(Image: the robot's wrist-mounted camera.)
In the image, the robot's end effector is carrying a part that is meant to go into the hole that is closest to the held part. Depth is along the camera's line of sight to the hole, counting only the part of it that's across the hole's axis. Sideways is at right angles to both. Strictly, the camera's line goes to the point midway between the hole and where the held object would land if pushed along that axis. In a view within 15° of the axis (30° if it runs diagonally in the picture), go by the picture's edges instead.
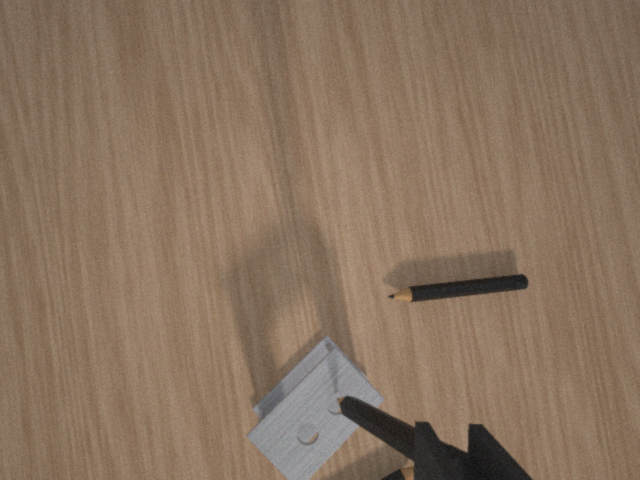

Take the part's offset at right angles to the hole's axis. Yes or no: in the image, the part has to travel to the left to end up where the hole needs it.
Yes
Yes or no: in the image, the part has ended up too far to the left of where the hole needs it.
No
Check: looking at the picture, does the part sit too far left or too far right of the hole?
Too far right
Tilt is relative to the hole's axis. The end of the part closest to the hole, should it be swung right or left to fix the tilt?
It should be swung right.
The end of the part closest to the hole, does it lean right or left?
It leans left.
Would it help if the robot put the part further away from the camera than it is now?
Yes
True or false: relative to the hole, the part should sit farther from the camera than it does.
True
